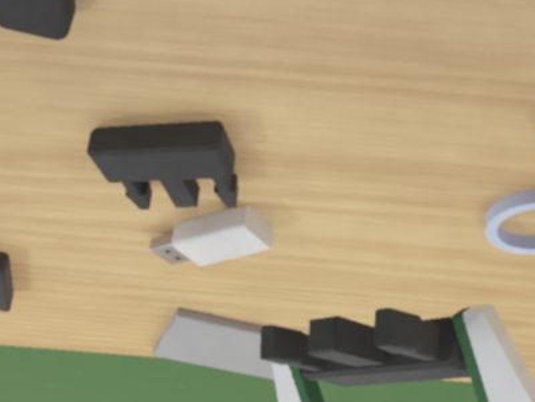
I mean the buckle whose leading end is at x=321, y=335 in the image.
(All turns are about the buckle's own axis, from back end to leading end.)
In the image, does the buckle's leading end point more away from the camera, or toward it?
Toward

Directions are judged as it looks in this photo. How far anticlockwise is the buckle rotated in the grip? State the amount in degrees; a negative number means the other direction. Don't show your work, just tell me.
-5

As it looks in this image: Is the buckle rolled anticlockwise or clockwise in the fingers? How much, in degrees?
Clockwise, 5 deg
